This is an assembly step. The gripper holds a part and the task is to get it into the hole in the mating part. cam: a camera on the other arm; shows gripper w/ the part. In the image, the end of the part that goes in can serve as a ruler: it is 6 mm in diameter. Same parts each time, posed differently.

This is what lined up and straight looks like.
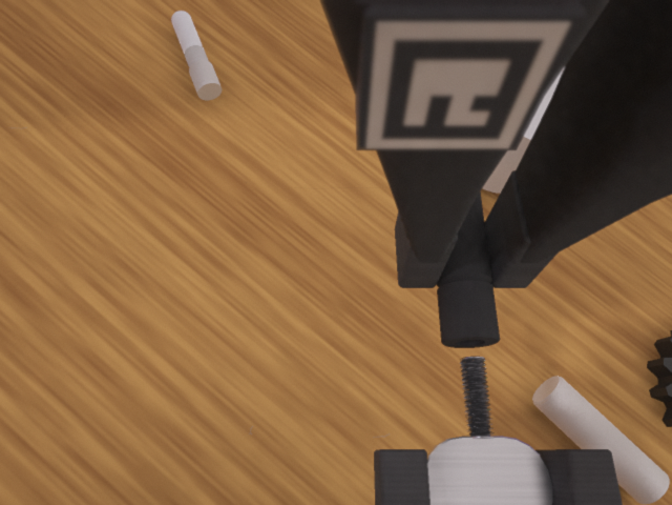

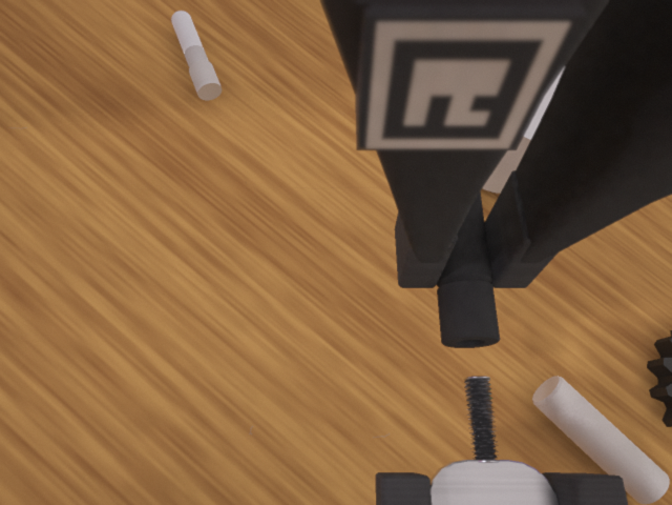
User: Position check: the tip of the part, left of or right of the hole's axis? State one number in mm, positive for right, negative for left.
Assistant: 0.5
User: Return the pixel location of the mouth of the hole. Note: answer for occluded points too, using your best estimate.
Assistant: (470, 342)

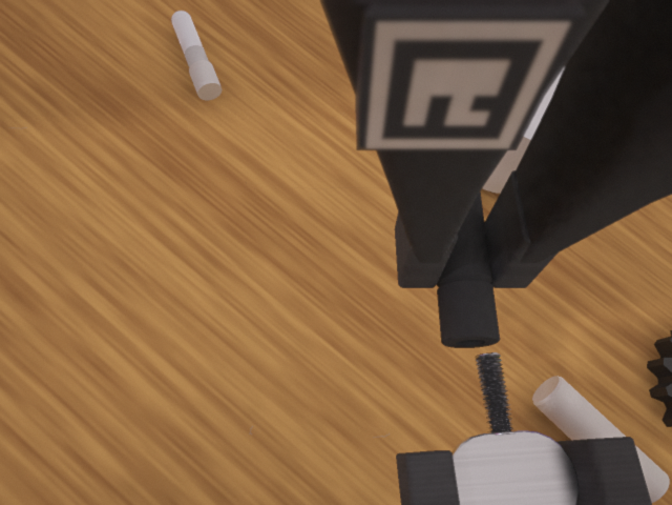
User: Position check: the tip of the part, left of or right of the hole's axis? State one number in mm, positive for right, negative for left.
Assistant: 3.4
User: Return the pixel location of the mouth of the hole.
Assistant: (470, 342)

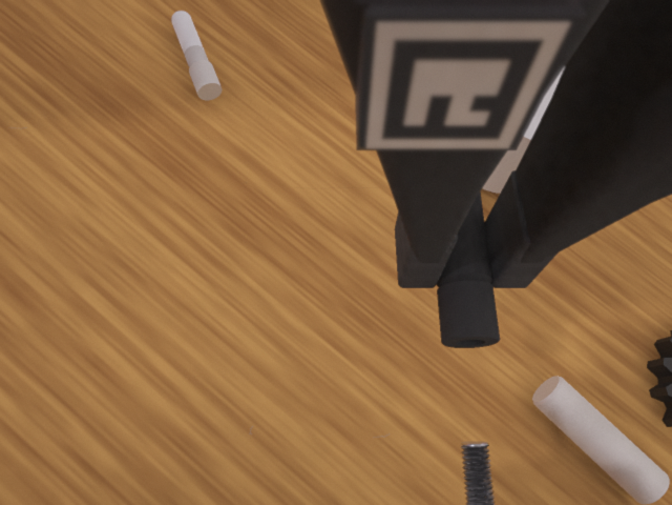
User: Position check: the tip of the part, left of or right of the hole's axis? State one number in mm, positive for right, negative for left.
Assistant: -1.4
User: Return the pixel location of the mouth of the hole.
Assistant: (470, 342)

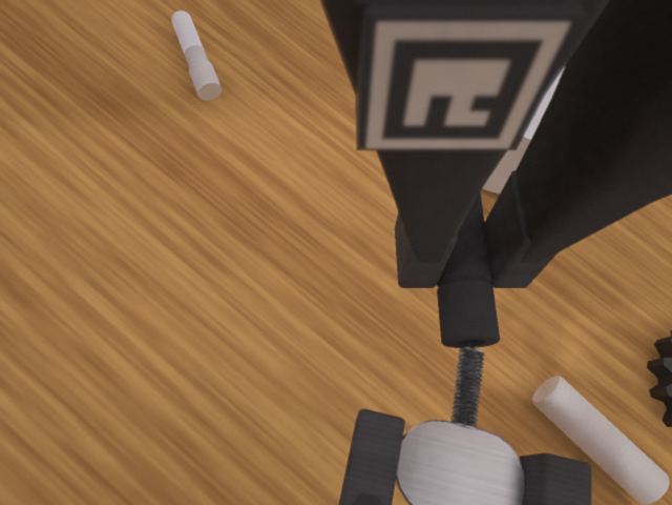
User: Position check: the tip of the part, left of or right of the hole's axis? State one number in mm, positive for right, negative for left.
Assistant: 0.1
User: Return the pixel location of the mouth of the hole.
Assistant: (470, 342)

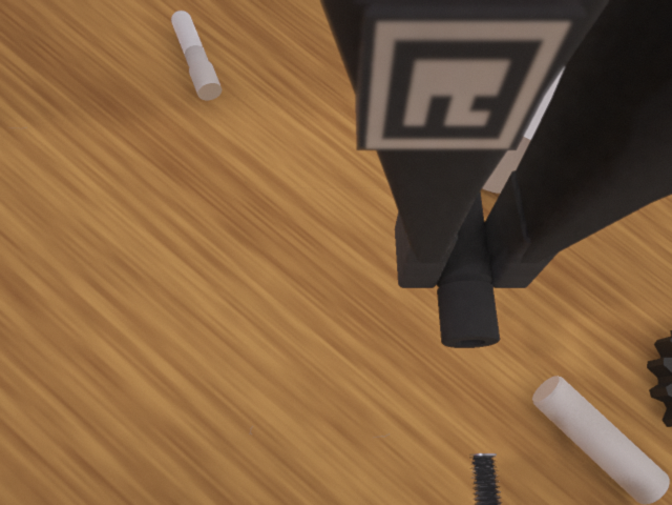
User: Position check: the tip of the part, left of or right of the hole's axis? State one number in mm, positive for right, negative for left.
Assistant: 0.0
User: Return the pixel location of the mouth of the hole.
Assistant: (470, 342)

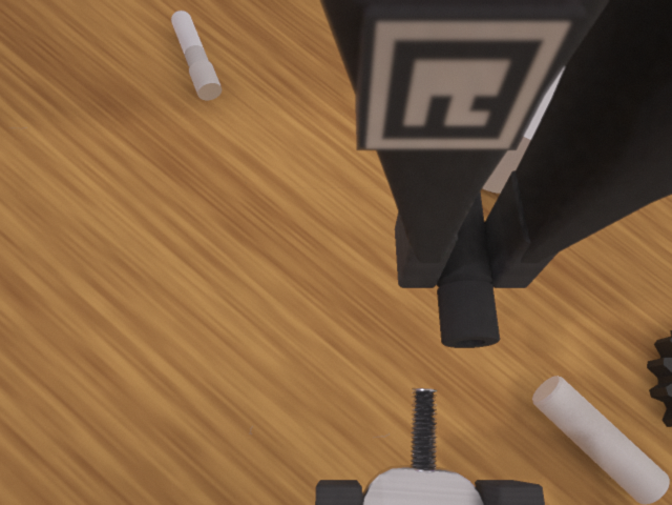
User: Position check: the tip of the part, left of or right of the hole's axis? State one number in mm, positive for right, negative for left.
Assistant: -11.2
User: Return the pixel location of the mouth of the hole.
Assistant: (470, 342)

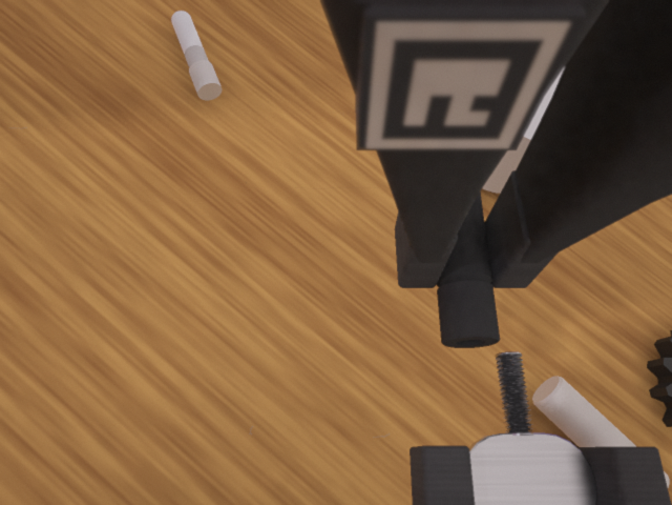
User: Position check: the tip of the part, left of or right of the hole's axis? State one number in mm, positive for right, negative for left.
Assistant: 7.8
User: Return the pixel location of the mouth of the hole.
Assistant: (470, 342)
